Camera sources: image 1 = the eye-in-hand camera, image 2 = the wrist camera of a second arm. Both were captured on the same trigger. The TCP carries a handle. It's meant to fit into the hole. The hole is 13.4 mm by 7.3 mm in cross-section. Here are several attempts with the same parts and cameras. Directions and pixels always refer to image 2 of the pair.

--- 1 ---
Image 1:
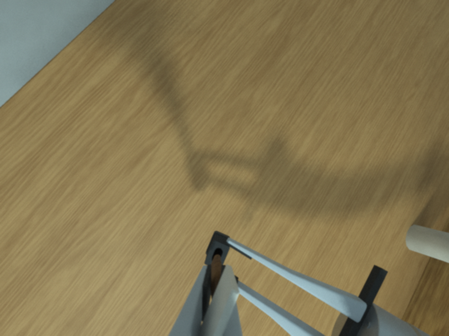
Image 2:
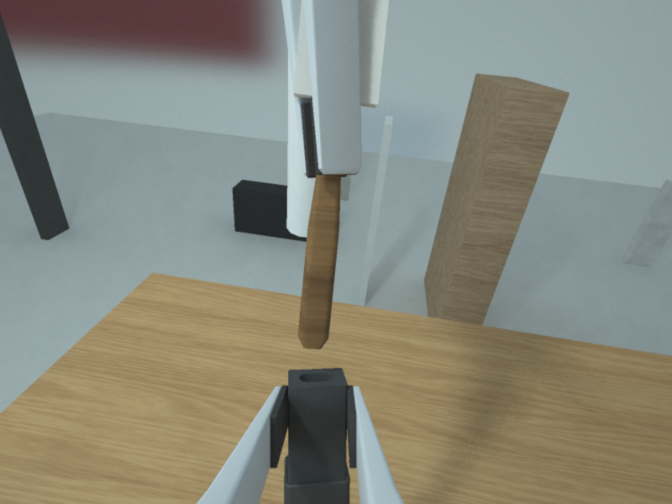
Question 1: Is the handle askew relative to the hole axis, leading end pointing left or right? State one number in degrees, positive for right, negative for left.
-5.0
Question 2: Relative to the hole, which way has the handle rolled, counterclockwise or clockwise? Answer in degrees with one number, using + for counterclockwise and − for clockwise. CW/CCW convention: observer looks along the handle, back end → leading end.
-0.8
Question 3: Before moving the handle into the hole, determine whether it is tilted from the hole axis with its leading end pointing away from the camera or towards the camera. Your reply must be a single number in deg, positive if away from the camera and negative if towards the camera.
-0.7
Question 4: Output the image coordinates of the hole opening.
(316, 377)
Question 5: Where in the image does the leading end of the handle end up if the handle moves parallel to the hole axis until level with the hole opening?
(312, 377)
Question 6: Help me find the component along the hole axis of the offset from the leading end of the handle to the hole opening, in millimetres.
11.6 mm

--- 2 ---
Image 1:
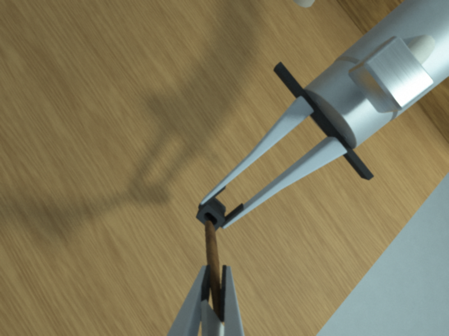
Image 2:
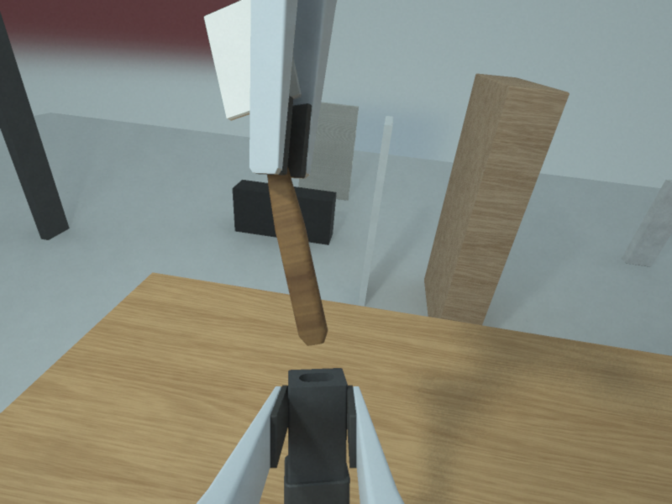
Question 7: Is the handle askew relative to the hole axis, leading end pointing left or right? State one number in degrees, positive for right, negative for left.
12.8
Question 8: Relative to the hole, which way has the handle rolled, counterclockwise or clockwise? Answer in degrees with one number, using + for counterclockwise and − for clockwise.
-21.3
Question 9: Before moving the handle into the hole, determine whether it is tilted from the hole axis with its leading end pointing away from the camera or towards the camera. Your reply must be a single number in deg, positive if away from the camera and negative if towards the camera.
-5.1
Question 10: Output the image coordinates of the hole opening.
(316, 377)
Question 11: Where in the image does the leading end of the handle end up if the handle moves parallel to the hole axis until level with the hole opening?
(315, 376)
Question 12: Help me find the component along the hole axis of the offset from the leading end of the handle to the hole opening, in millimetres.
12.8 mm

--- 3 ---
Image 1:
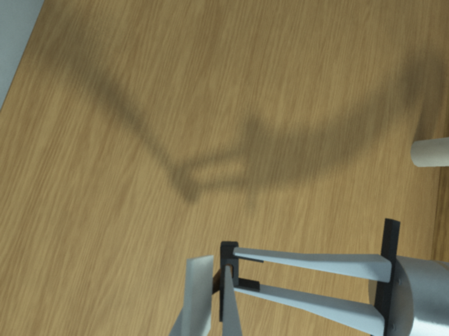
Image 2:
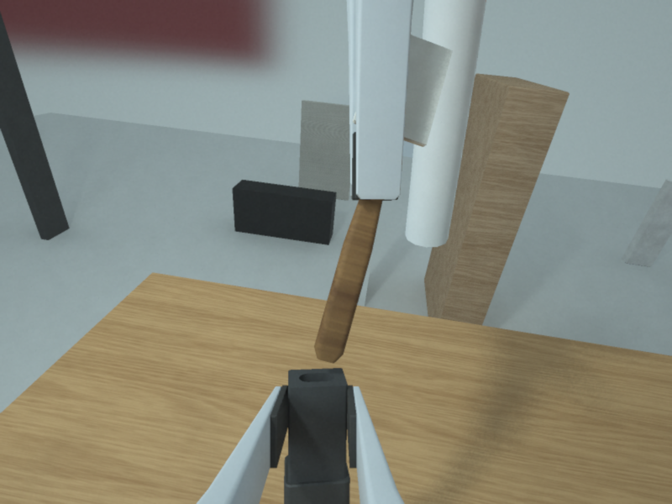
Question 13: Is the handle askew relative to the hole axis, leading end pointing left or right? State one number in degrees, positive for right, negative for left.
-15.4
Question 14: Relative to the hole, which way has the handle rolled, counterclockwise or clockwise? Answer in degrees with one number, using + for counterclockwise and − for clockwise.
0.0
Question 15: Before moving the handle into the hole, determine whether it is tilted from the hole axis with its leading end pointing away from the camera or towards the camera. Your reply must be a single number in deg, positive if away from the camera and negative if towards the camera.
-7.2
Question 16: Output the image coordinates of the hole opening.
(316, 377)
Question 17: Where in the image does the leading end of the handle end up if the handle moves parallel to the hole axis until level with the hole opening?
(325, 376)
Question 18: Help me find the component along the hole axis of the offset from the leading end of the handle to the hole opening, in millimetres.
6.4 mm

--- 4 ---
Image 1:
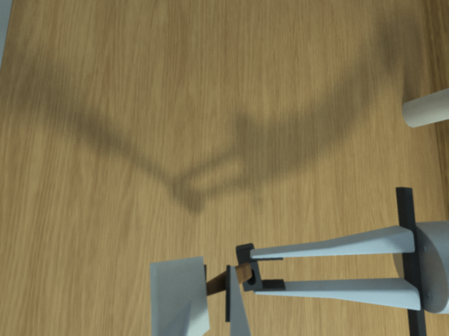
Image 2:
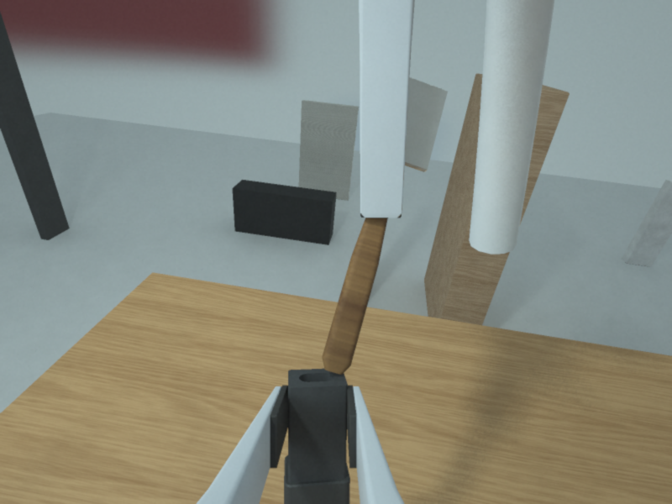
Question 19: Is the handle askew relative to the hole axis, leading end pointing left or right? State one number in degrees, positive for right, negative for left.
-16.1
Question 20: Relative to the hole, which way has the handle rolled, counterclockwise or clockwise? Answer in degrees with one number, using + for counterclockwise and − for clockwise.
-1.5
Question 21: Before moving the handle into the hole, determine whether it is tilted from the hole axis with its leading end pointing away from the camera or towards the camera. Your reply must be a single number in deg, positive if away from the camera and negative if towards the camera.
-16.2
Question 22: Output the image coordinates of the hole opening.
(316, 377)
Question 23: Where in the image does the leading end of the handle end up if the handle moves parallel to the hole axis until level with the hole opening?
(333, 376)
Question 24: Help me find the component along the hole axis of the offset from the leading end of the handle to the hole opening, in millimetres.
1.7 mm

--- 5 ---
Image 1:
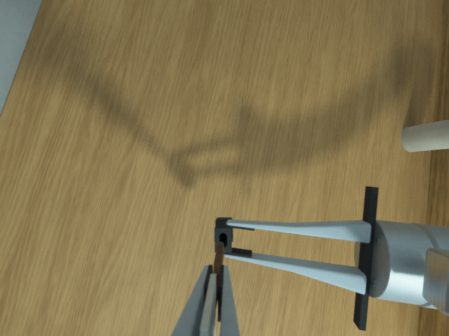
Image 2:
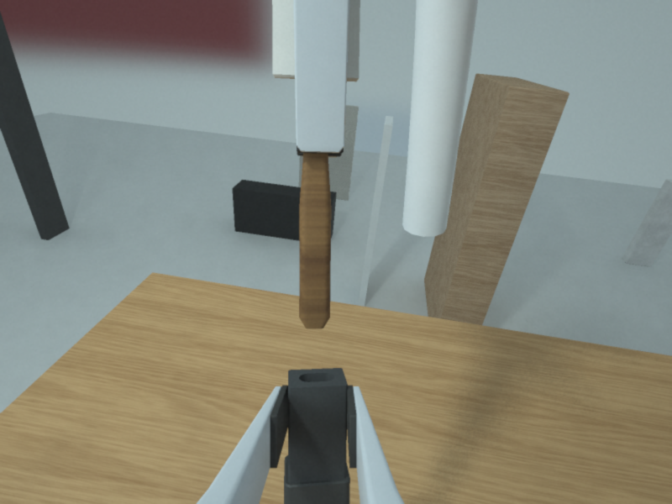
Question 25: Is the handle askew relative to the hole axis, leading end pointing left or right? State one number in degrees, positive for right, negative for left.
0.0
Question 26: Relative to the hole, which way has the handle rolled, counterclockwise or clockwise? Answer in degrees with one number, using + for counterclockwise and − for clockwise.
-1.9
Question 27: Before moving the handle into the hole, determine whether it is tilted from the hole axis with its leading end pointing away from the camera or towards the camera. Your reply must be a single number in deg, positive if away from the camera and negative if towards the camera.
0.1
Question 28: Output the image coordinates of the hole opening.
(316, 377)
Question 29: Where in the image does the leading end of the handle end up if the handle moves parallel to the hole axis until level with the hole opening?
(314, 375)
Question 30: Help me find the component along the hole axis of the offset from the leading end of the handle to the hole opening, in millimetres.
18.8 mm

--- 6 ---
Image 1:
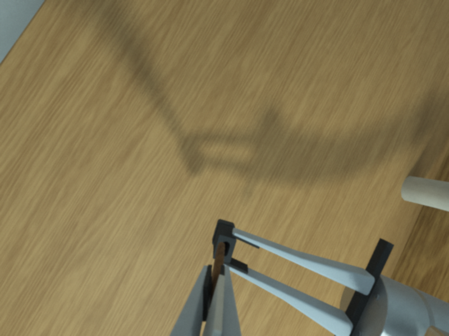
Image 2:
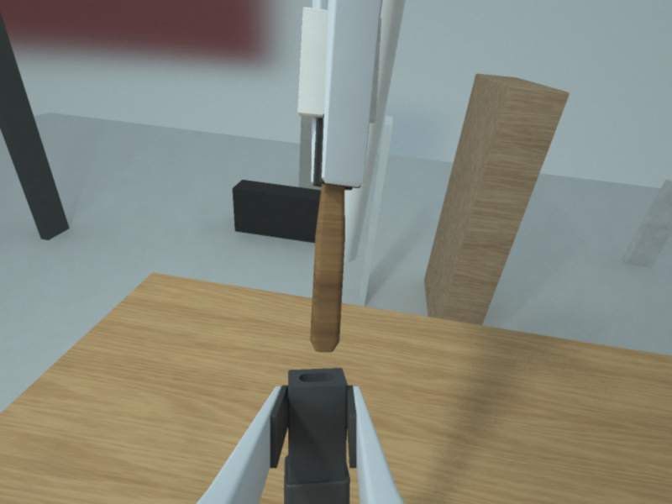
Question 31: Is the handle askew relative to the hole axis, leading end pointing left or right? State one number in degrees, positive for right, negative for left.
-2.6
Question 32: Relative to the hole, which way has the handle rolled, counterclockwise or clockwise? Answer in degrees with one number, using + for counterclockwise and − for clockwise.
0.6
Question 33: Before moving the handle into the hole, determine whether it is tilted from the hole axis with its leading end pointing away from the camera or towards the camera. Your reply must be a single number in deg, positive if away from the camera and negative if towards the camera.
-4.2
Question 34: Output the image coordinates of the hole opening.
(316, 377)
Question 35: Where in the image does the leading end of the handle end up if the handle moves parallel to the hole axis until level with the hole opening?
(324, 371)
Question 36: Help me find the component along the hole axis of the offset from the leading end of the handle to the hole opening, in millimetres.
8.4 mm
